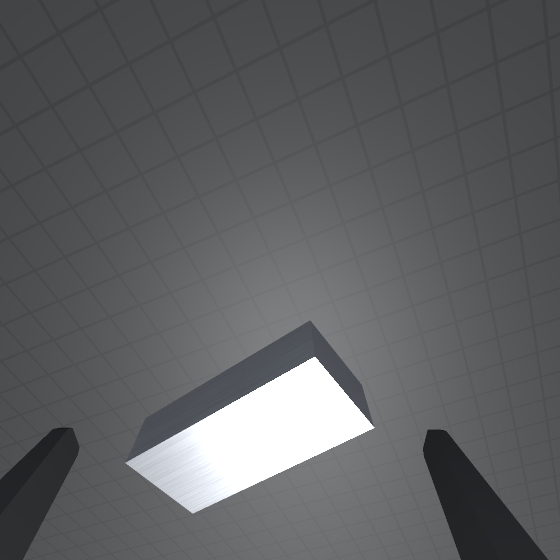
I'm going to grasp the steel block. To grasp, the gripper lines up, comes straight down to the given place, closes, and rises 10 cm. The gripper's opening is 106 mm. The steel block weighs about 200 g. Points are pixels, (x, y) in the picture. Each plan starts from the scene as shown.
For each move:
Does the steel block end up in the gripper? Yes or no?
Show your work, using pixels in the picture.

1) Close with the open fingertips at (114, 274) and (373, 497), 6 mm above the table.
Way in: clear.
The fingers overlap it by 10 mm from their tips.
Width at the pads: 27 mm
Once gripped, the pads press on it head-on.
Weight: about 200 g
Center of mass: (248, 422), 7 mm horizontally from the middle of where it's gripped
The pads can hold that.
Answer: Yes

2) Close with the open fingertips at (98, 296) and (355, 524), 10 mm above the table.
Way in: clear.
The fingers overlap it by 5 mm from their tips.
Width at the pads: 26 mm
Once gripped, the pads press on it head-on.
Weight: about 200 g
Center of mass: (248, 422), 0 mm horizontally from the middle of where it's gripped
The pads can hold that.
Answer: Yes
